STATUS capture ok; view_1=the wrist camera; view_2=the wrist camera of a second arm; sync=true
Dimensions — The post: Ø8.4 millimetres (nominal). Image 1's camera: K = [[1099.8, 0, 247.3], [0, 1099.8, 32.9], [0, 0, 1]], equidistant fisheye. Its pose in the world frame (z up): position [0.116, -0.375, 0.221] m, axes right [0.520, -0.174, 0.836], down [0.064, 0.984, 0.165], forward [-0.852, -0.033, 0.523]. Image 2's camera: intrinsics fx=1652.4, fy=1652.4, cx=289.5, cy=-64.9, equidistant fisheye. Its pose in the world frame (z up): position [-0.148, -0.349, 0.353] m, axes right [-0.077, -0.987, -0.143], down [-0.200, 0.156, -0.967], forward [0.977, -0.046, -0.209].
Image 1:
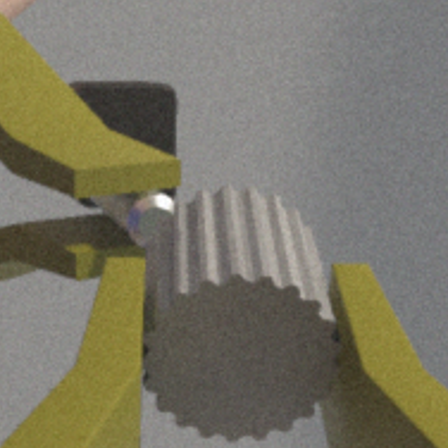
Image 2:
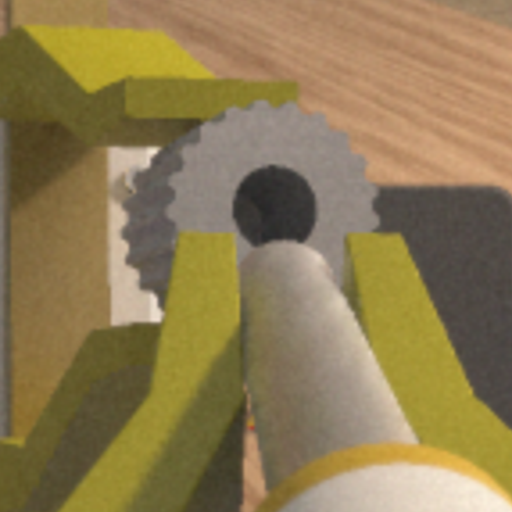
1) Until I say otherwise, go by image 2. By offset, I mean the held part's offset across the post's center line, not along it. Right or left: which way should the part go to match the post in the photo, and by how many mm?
Left, 1.4 mm

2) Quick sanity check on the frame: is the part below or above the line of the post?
Above

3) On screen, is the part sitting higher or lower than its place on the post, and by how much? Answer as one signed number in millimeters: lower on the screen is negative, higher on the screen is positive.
+1.7 mm

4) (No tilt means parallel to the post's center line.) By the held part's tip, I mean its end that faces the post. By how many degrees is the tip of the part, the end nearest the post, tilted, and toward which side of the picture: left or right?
13.2° to the right

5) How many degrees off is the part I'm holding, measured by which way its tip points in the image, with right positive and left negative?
13.2°

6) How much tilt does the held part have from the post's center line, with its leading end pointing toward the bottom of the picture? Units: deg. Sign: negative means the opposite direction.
-15.0

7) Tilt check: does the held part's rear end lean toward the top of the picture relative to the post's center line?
no
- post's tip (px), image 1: (156,224)
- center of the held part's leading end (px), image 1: (230,264)
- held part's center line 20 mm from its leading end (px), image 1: (240,350)
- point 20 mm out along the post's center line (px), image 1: (196,257)
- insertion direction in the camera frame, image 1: [-0.34, -0.06, 0.94]
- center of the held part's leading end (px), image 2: (275,209)
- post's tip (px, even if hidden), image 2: (281,288)
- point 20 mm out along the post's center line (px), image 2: (266,243)
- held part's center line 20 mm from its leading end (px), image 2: (221,228)
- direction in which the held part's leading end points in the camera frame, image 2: [0.30, -0.26, -0.92]
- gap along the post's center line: 29.1 mm
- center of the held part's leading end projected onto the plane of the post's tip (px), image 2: (299,268)
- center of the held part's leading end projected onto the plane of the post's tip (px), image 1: (167,214)
